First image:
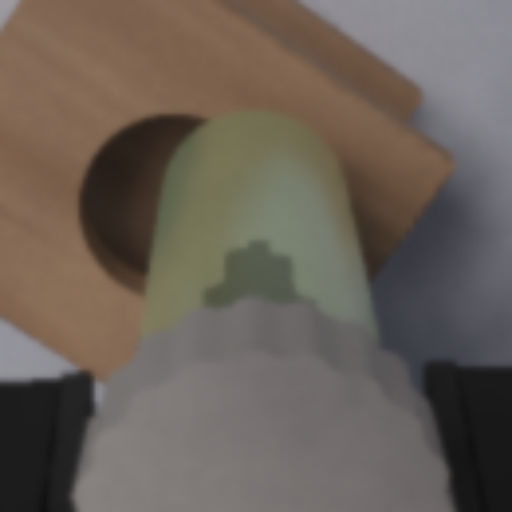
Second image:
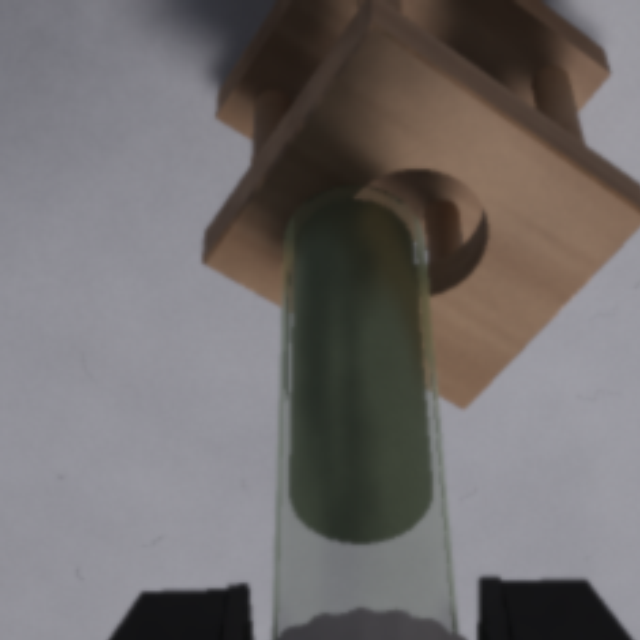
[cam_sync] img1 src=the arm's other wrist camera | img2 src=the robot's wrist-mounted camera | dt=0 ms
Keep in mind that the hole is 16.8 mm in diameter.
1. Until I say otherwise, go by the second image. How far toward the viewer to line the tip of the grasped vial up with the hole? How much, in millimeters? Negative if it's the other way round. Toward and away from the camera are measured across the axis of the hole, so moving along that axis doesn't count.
0.4
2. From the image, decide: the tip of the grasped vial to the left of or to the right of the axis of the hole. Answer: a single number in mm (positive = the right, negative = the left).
-6.9
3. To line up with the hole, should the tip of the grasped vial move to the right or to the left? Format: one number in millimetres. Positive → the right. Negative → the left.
6.9
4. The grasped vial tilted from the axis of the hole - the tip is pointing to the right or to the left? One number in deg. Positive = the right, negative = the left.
0
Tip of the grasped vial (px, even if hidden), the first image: (254, 200)
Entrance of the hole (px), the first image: (175, 209)
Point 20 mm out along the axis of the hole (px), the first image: (167, 271)
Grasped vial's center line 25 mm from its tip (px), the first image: (256, 277)
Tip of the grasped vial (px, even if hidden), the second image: (354, 244)
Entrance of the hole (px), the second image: (414, 236)
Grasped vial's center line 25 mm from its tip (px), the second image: (358, 384)
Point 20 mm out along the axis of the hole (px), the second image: (423, 345)
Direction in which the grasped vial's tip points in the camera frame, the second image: [-0.03, -0.76, 0.65]
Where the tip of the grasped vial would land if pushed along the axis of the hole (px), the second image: (354, 243)
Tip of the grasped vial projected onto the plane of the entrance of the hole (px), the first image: (254, 199)
